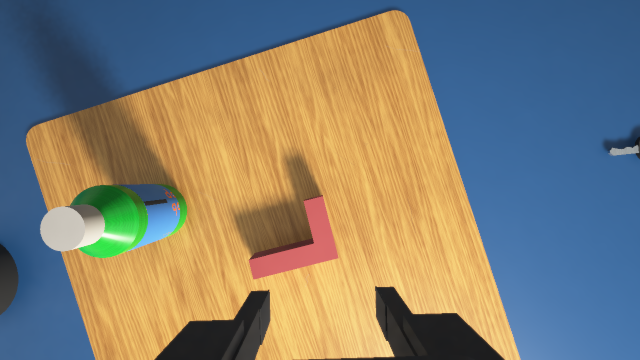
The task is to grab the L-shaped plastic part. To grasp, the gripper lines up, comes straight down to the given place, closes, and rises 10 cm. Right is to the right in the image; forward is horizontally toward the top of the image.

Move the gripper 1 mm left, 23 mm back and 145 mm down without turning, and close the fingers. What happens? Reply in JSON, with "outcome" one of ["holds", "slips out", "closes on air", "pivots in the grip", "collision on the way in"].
{"outcome": "collision on the way in"}
